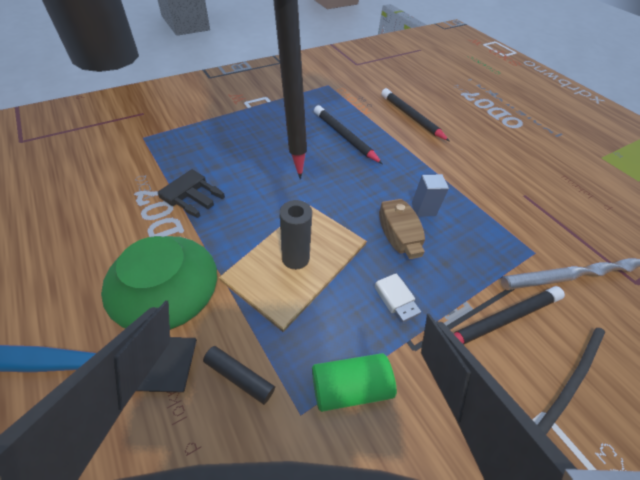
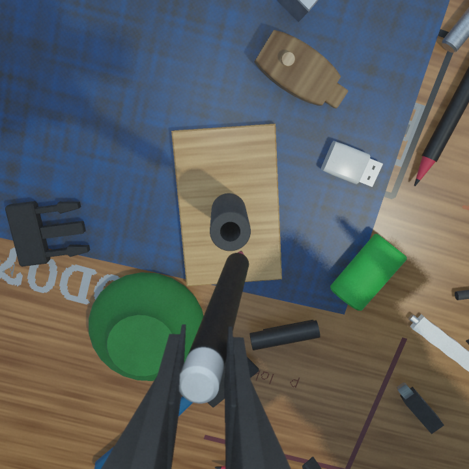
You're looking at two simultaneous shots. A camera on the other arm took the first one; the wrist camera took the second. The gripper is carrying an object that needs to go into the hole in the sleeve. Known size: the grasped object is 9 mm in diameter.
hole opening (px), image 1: (296, 211)
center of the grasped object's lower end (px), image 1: (300, 178)
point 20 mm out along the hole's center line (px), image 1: (296, 186)
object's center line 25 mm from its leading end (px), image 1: (296, 135)
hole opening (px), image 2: (230, 231)
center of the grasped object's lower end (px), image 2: (241, 251)
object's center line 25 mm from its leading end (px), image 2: (235, 270)
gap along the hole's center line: 29 mm
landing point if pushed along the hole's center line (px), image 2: (238, 233)
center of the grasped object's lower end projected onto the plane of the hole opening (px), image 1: (299, 215)

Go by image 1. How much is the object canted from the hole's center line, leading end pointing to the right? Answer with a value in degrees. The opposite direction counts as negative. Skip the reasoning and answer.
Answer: 5

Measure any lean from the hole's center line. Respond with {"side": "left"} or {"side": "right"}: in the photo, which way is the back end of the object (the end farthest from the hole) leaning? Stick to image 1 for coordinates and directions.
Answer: {"side": "left"}

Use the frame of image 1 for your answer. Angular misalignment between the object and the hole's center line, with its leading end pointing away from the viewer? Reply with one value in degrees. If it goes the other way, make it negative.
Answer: -6

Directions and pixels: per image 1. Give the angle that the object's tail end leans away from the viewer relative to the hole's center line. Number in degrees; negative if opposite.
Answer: 6

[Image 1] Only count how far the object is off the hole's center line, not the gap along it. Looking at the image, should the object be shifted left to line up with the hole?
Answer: Yes

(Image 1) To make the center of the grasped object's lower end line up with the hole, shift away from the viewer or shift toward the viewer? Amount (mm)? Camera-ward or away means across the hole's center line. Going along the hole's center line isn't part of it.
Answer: 4 mm away
